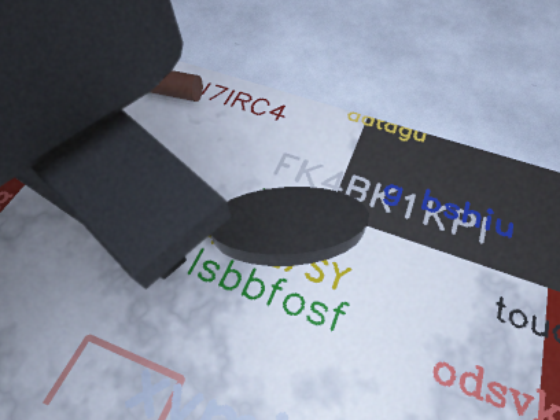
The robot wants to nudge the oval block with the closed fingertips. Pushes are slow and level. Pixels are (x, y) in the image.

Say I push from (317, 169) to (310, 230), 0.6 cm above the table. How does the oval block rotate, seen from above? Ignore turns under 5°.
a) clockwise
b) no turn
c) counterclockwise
a

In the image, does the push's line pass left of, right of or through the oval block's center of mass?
Right of it

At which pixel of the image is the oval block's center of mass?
(288, 226)
